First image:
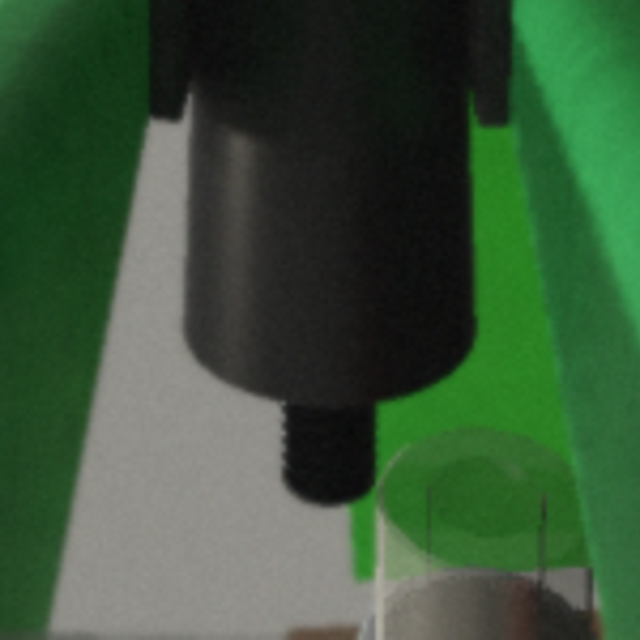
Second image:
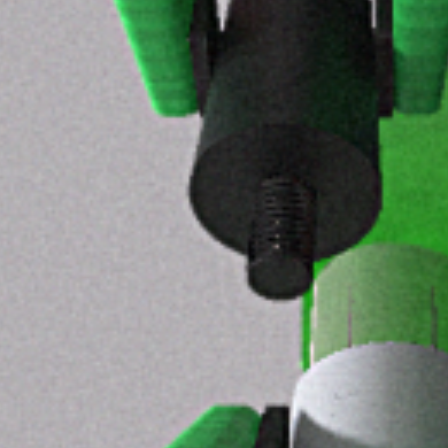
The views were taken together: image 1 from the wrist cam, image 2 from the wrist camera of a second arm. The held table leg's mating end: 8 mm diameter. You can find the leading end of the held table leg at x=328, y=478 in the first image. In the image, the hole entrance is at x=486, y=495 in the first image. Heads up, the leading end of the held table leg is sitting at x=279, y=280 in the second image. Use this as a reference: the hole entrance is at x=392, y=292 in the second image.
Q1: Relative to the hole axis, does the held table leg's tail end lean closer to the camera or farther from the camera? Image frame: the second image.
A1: farther

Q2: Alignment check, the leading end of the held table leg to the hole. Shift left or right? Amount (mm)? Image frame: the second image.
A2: 12.8 mm right

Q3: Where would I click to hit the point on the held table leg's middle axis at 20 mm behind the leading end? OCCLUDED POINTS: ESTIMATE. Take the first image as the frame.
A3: x=329, y=245

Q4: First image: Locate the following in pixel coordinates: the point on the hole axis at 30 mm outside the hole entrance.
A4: x=494, y=151

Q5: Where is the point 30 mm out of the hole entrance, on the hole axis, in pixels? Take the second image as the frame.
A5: x=391, y=110

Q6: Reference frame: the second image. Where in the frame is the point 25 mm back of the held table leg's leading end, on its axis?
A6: x=290, y=135

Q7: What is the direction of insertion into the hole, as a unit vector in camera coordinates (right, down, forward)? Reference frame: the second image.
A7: [-0.03, 0.72, -0.69]

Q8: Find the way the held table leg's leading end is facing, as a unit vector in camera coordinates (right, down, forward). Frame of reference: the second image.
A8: [-0.02, 0.69, -0.72]

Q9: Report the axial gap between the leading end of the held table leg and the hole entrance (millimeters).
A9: 1.5

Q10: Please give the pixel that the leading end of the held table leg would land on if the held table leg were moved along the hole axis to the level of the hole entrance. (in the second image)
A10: x=278, y=290

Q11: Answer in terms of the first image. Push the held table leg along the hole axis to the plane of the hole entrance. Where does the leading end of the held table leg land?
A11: x=328, y=494

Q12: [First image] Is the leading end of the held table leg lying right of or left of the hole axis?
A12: left

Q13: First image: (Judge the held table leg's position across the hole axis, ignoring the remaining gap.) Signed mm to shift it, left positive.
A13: -12.7 mm

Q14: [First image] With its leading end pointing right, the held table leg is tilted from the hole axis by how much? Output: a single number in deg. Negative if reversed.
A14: 0

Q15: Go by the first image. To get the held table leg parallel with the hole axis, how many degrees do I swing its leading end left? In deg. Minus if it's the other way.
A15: 0
